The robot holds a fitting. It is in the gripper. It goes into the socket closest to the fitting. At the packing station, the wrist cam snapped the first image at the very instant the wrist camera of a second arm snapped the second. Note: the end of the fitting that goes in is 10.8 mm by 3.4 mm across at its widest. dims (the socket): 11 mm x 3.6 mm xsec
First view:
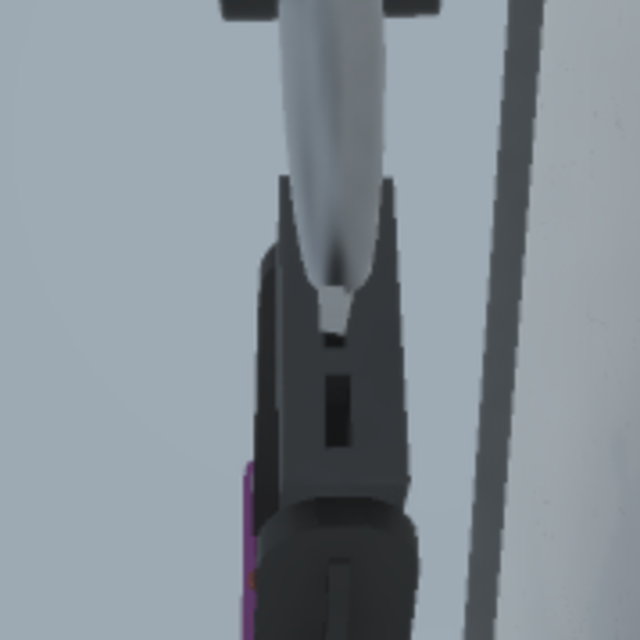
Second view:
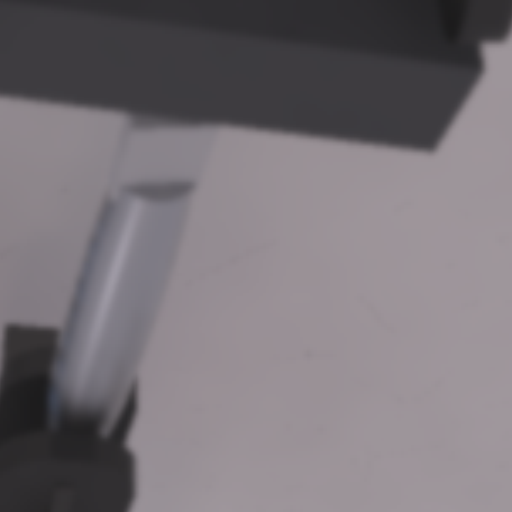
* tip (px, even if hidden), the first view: (339, 300)
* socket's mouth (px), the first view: (335, 314)
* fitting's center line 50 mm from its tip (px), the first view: (333, 87)
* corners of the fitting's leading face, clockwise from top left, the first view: (335, 267), (357, 270), (344, 334), (321, 330)
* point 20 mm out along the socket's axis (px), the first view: (343, 245)
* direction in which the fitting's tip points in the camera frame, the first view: [-0.02, 0.57, 0.82]
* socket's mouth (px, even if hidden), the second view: (216, 69)
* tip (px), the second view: (173, 117)
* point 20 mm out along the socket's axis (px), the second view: (180, 168)
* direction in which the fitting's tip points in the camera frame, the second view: [0.25, -0.61, -0.75]
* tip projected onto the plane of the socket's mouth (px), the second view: (190, 66)
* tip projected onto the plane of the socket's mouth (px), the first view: (336, 332)
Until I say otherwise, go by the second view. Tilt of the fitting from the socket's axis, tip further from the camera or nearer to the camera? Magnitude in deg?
further, 4 degrees
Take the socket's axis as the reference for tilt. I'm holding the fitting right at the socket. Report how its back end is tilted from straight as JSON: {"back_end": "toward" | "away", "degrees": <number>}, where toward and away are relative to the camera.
{"back_end": "toward", "degrees": 4}
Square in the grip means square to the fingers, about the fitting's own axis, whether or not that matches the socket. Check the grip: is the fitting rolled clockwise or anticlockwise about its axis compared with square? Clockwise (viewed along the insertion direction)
clockwise
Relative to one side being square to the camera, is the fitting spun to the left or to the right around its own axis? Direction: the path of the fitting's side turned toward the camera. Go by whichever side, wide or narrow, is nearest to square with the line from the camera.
right
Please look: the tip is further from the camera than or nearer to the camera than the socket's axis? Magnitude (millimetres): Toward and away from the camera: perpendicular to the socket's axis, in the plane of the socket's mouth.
nearer, 0.8 mm
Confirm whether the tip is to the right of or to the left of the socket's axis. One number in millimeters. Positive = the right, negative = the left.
-2.8
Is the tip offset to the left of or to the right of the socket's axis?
left
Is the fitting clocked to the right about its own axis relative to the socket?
yes
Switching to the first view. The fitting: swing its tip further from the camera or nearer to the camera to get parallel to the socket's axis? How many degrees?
0 degrees
